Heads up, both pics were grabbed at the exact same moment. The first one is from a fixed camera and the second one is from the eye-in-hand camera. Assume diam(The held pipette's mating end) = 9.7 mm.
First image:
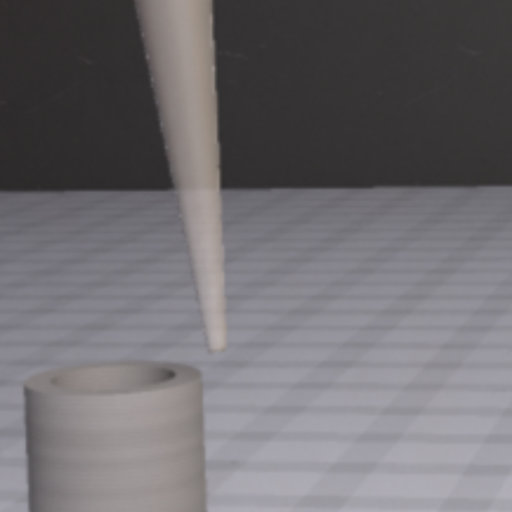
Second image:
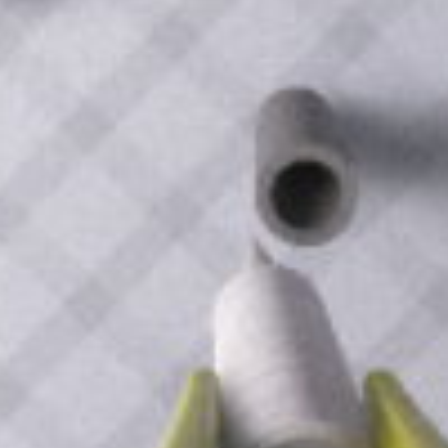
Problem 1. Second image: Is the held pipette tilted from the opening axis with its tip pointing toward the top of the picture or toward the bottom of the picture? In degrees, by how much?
Down, 4°

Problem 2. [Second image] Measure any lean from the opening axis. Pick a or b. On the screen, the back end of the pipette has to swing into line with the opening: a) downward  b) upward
a

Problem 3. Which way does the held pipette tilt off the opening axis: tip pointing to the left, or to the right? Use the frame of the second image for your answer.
Left

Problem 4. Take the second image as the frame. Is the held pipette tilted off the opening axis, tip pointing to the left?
Yes

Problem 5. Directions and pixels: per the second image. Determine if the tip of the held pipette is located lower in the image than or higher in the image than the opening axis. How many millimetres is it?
Lower, 7 mm

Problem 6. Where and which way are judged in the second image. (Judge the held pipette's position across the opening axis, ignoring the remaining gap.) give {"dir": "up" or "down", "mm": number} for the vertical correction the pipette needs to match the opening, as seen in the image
{"dir": "up", "mm": 7}

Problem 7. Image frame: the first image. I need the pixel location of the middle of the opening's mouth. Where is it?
[113, 377]

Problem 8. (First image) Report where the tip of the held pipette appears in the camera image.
[217, 350]

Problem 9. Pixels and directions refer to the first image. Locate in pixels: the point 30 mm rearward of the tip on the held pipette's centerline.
[180, 57]

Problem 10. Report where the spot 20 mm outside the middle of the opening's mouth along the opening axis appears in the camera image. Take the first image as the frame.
[105, 185]

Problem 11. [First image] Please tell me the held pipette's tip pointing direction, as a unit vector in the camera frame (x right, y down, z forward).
[0.12, 0.99, 0.05]

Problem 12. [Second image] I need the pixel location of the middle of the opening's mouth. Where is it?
[306, 195]

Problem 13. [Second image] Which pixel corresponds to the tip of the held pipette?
[253, 241]

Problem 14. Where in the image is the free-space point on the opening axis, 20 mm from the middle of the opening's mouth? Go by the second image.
[310, 226]

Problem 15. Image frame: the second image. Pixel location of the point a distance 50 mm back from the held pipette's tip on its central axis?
[270, 321]

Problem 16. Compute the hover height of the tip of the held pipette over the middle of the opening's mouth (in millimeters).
3 mm

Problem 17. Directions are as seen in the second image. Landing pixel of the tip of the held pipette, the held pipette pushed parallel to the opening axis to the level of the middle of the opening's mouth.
[253, 236]

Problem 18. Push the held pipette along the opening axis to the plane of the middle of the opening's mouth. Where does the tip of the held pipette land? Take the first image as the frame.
[218, 381]

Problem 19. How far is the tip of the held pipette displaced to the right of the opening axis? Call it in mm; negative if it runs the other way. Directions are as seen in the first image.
11

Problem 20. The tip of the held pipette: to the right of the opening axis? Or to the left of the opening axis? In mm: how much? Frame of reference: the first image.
Right, 11 mm

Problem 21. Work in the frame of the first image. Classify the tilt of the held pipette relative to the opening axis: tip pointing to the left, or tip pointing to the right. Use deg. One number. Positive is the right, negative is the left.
5

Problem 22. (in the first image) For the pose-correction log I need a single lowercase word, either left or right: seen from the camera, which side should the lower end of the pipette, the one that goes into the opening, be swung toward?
left
